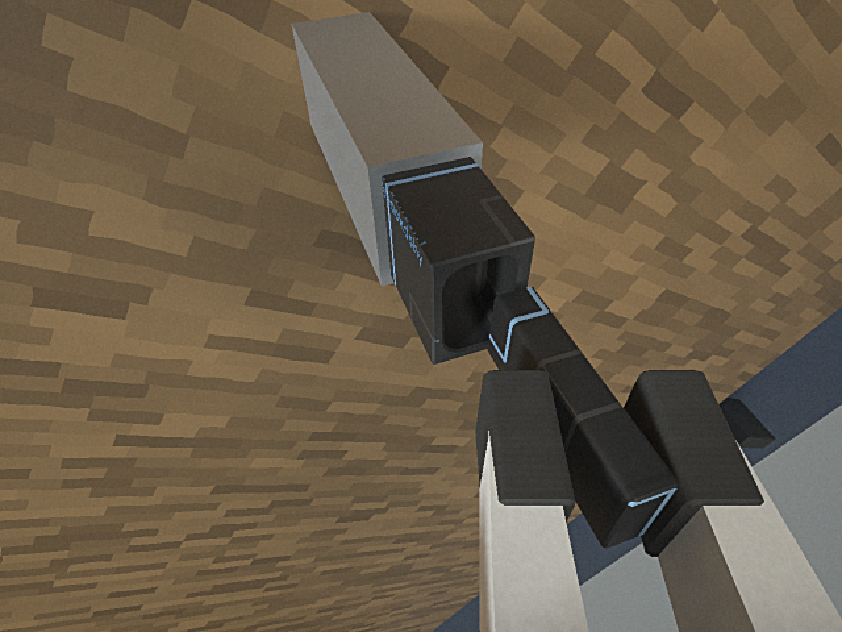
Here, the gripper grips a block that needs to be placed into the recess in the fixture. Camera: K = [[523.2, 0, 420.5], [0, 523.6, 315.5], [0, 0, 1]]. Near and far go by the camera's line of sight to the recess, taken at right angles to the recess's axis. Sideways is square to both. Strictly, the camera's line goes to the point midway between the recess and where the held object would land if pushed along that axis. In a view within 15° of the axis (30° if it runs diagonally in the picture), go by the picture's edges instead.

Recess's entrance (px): [480, 307]
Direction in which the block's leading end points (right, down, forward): [-0.33, -0.67, 0.66]

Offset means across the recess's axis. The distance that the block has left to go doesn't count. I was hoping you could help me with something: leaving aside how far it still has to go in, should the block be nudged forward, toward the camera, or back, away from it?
forward

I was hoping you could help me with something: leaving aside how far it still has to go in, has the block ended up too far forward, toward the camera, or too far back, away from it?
back
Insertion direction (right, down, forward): [-0.33, -0.69, 0.65]
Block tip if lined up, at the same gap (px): [485, 315]
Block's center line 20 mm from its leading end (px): [565, 406]
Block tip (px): [509, 319]

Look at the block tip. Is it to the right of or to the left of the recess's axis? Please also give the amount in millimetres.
3.1 mm right

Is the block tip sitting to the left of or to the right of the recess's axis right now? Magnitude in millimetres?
3.1 mm right
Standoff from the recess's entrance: 2.1 mm
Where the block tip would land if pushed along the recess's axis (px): [504, 312]
